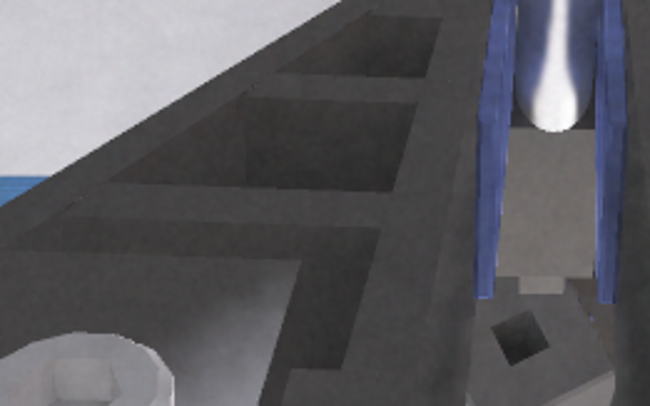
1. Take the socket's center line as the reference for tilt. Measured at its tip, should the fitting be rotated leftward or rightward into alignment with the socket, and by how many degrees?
Leftward, 3°
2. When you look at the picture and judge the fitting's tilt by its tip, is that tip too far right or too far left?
The tip is too far right.
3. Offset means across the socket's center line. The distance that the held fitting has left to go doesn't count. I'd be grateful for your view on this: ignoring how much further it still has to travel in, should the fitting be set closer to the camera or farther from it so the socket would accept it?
closer
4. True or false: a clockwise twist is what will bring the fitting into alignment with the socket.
False
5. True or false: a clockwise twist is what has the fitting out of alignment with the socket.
True
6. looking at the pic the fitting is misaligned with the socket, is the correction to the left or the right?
to the left
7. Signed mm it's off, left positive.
-0.8 mm
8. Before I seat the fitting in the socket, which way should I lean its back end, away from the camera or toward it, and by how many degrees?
Toward the camera, by 2 degrees.
